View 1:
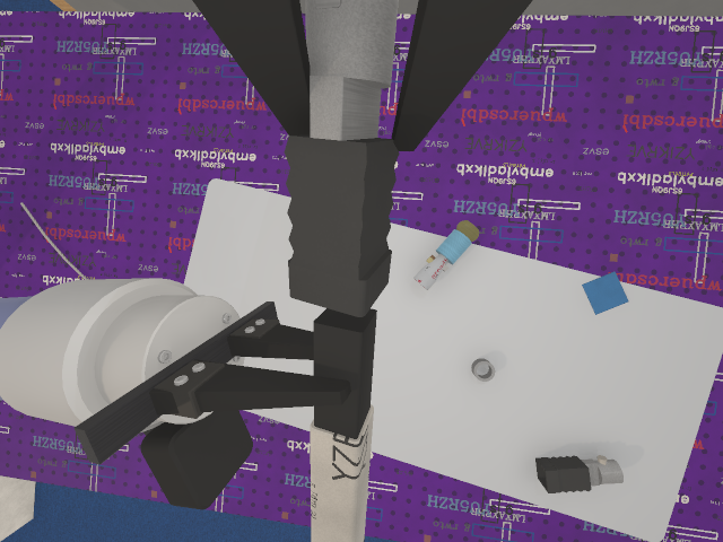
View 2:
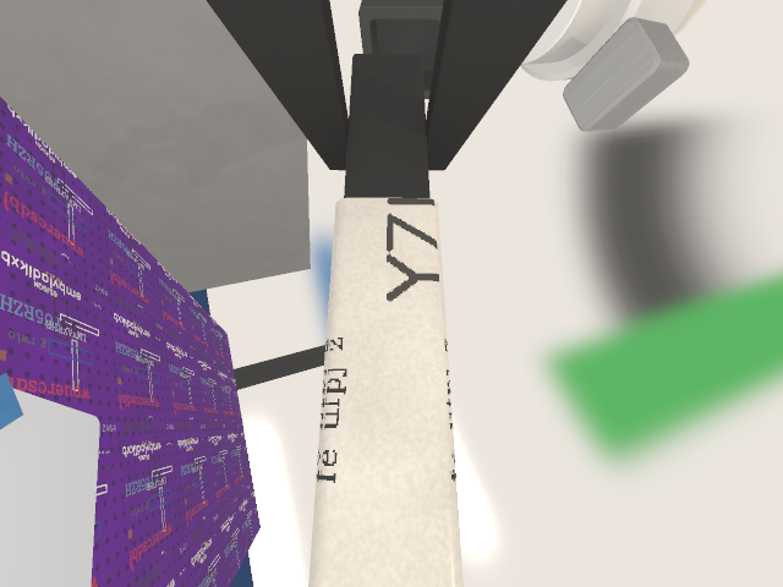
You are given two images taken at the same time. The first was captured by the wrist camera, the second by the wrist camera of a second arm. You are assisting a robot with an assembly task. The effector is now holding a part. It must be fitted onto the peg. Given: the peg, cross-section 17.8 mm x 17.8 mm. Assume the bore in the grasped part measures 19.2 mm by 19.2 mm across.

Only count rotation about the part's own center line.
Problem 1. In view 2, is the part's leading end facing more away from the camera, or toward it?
toward

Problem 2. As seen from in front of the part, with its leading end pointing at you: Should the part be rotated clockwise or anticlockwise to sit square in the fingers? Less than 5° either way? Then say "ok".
clockwise

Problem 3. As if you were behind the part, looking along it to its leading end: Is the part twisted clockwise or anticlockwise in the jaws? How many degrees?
clockwise, 23°

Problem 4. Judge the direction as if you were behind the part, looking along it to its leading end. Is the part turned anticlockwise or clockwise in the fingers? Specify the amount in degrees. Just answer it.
clockwise, 23°
